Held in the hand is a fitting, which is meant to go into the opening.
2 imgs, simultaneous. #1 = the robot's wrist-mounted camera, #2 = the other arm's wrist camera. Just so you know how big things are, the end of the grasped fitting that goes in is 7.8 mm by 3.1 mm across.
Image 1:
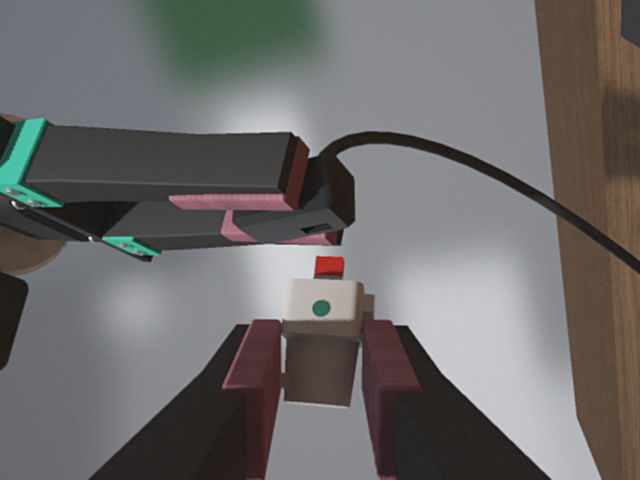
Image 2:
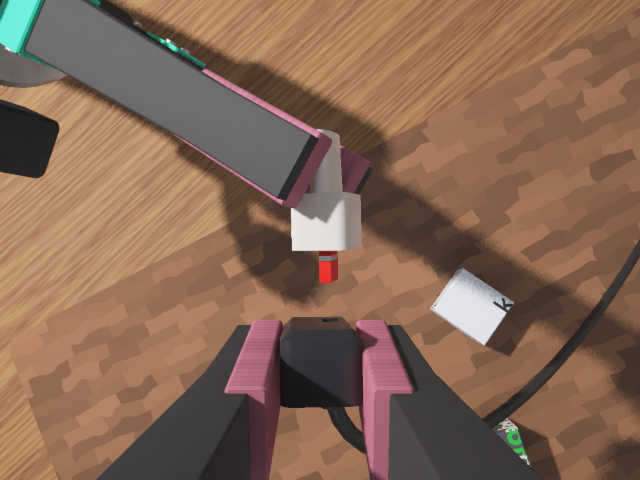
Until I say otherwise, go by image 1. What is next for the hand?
Swing the fitting's rear end 5 degrees right, pivoting on its leading end. Roll it 18 degrees counterclockwise, as seen from its rear end. Shift the fitting 3.9 mm left and 1.9 mm away from the camera. Then guide it straight in.

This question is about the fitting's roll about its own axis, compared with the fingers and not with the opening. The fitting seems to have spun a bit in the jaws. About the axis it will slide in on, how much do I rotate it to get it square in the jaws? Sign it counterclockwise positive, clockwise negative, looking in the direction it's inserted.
-8°

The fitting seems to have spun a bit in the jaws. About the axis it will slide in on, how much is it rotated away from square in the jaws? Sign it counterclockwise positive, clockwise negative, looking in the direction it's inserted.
8°
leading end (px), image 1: [330, 258]
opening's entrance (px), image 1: [316, 228]
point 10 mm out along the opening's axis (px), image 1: [316, 260]
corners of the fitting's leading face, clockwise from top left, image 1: [315, 255], [343, 256], [344, 260], [317, 259]
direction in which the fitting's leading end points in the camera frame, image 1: [0.10, -0.92, 0.39]
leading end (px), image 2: [329, 281]
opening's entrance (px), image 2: [330, 319]
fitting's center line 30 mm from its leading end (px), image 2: [326, 168]
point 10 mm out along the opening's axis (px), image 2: [330, 281]
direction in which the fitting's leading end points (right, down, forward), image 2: [0.02, 1.00, 0.03]
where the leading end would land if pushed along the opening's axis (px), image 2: [329, 318]
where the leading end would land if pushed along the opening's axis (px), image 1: [330, 225]

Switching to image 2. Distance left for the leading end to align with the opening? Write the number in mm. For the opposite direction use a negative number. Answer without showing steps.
-0.3
